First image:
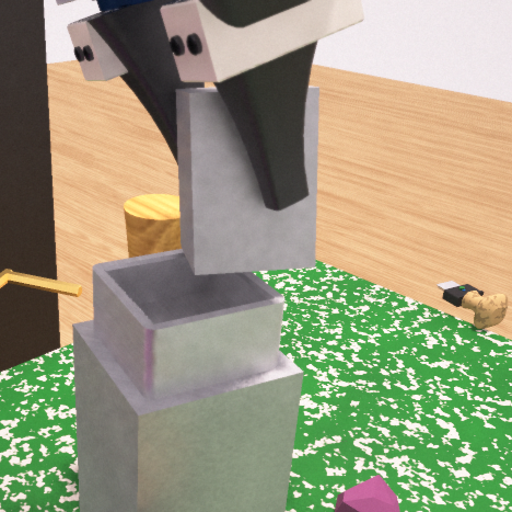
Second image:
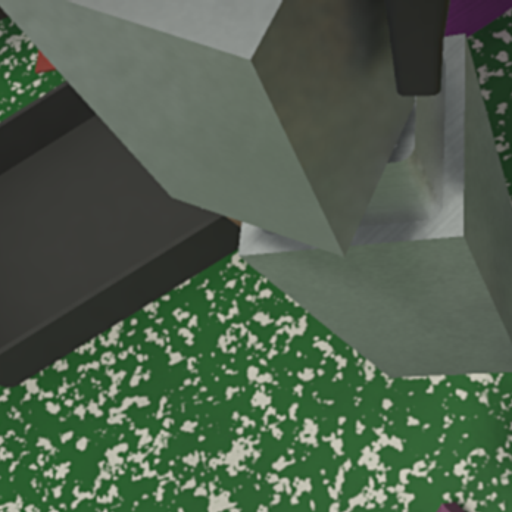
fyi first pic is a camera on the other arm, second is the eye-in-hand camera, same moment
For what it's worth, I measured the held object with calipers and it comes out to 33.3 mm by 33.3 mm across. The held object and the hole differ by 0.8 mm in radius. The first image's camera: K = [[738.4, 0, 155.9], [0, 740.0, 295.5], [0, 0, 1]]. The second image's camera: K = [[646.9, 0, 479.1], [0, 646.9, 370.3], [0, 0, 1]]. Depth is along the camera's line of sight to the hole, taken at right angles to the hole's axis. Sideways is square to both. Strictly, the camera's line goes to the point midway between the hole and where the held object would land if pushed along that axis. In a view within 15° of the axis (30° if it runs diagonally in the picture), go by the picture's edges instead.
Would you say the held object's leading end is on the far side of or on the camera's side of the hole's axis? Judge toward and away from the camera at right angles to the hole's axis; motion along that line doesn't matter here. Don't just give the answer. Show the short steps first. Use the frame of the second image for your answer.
The second image: lower end at (296, 148), hole at (312, 77)
The first image: lower end at (243, 256), hole at (185, 282)
Let g be the gap along the axis, d the offset away from the second image's camera, and s the offset to the right in the second image
s ≈ -10.2 mm
In the second image it looks -8.3 mm out along the axis: 0.73 g + 0.69 d + 0.03 s = -8.3
In the first image it looks 8.3 mm out along the axis: 0.89 g - 0.39 d + 0.22 s = 8.3
Solving: g = 4.6 mm, d = -16.5 mm
Final answer: camera's side
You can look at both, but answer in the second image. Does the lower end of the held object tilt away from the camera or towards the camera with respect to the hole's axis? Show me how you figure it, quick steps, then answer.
If it were straight, the held object would be seen about 43° from end-on
It's seen about 36° from end-on
Its tail end leans 43 - 36 = 7° towards the camera, so its lower end points away from the camera
Final answer: away
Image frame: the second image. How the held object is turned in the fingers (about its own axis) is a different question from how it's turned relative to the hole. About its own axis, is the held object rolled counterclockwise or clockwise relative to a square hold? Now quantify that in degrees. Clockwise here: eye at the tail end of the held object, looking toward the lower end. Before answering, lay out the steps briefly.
Across its lower end, its midline runs from (257, 226) to (332, 74)
Square in the fingers, that would run from (289, 232) to (302, 70)
So it's rolled about 20° clockwise
Final answer: clockwise, 20°
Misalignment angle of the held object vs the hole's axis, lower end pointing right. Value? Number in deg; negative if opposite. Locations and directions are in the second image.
-8
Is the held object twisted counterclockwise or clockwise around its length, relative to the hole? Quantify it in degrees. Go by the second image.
clockwise, 20°
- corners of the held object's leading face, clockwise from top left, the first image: (180, 246), (285, 240), (315, 267), (194, 275)
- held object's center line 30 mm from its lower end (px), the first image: (242, 152)
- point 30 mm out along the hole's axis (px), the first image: (189, 181)
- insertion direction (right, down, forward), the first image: [-0.02, 0.88, 0.47]
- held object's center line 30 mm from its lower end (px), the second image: (236, 19)
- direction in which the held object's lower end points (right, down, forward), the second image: [0.00, 0.25, 0.97]
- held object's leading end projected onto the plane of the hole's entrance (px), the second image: (307, 162)
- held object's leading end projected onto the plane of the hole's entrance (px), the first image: (242, 270)
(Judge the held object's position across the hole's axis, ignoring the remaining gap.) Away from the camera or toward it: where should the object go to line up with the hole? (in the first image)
Toward it
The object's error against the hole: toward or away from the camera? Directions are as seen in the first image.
Away
